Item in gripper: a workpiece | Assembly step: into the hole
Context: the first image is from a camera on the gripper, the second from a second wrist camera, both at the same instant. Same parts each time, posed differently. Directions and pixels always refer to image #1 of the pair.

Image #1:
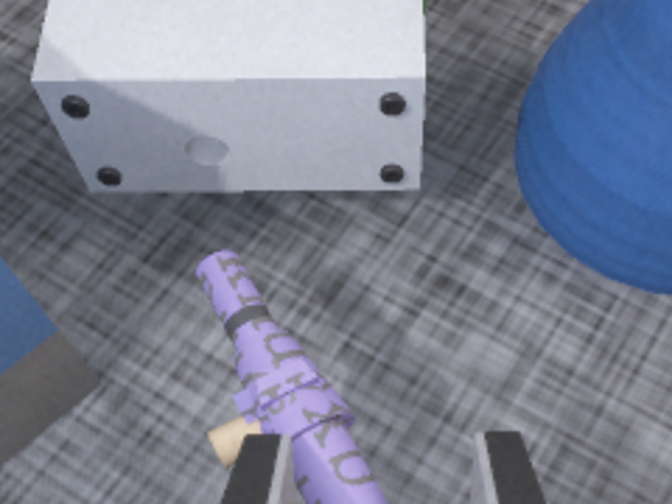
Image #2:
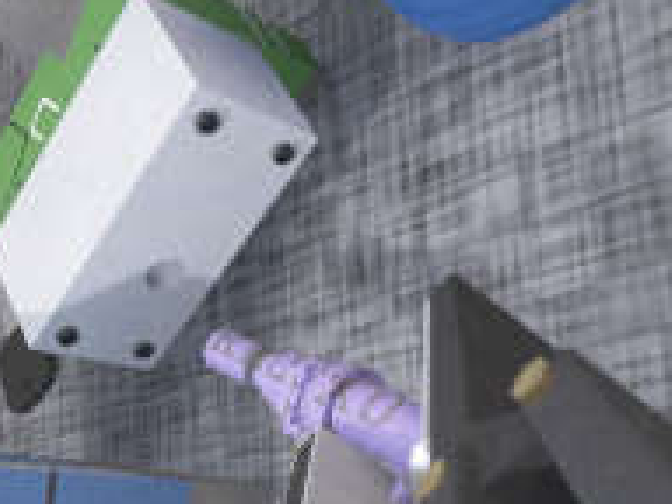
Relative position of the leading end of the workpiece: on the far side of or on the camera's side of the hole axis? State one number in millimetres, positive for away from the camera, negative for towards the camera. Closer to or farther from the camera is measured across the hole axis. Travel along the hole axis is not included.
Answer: -1.1
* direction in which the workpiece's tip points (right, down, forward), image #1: [-0.49, -0.82, 0.29]

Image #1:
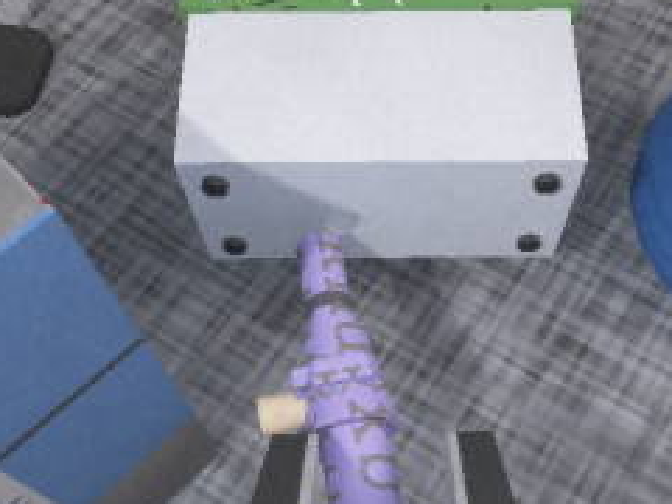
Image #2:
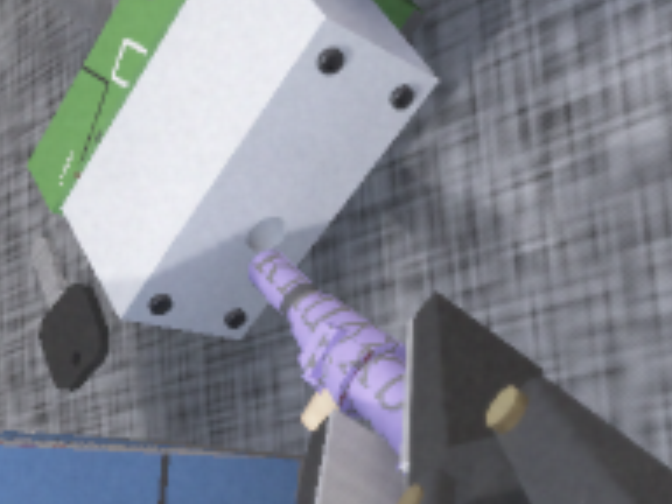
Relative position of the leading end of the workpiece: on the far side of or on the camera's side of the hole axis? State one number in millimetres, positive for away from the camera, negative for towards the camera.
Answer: 1.0
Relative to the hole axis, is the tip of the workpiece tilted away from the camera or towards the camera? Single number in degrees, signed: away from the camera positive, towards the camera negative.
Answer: 1
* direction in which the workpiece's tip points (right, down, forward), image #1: [-0.19, -0.91, 0.37]

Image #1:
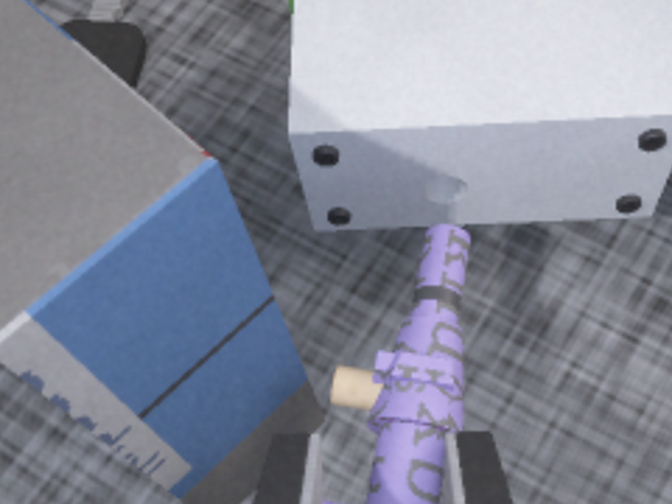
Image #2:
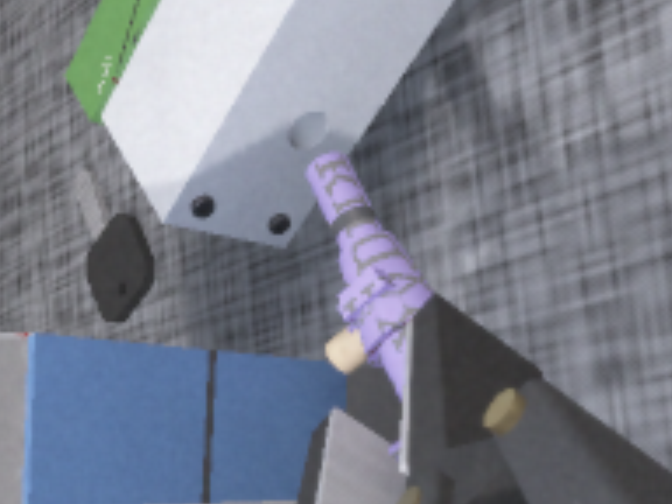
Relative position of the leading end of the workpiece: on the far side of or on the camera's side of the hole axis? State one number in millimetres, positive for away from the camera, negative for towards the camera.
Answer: -2.9
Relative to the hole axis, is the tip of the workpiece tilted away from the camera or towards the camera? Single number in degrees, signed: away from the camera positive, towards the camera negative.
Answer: -2
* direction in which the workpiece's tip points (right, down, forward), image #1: [0.18, -0.94, 0.31]

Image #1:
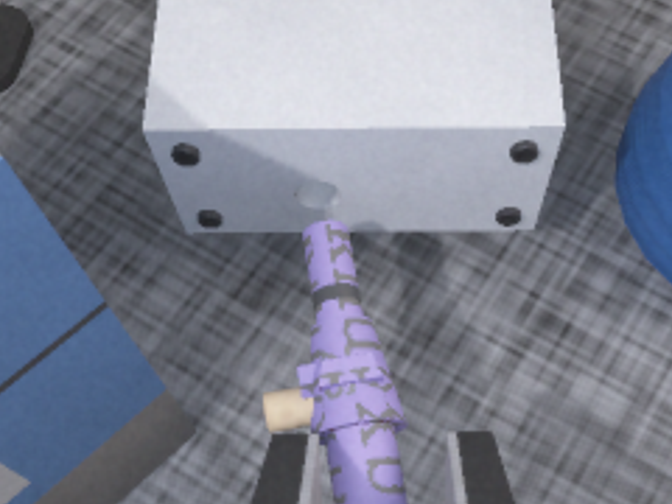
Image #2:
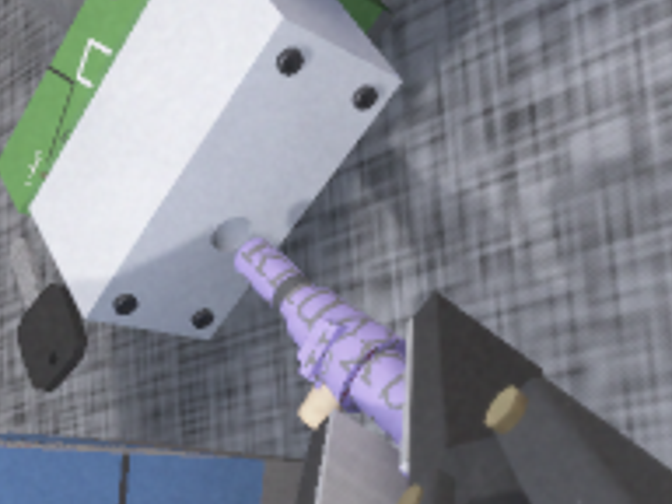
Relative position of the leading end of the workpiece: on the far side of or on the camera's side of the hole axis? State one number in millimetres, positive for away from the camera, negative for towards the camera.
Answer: -0.3
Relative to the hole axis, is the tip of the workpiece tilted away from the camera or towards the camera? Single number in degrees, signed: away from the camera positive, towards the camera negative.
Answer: -5
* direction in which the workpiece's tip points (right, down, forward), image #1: [-0.17, -0.95, 0.27]

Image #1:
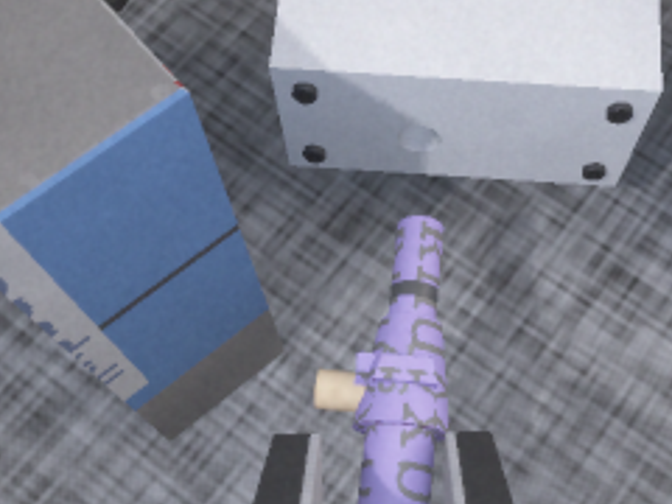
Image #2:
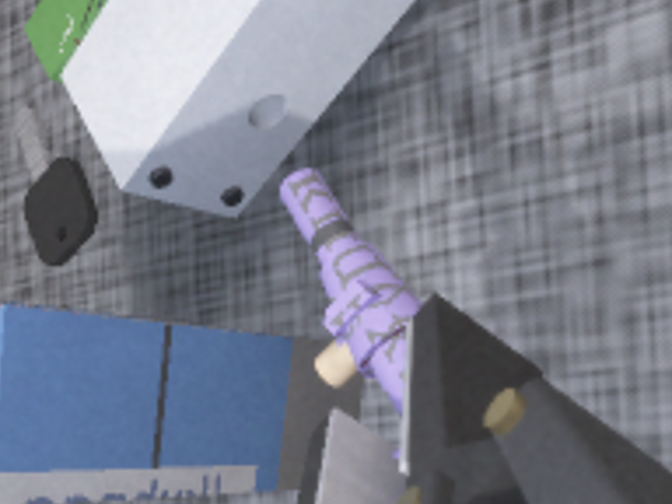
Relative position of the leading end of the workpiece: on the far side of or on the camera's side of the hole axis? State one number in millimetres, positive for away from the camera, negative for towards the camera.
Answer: -7.5
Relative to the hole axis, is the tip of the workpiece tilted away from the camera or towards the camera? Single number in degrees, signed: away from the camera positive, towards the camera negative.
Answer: -3
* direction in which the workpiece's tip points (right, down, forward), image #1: [0.10, -0.96, 0.25]
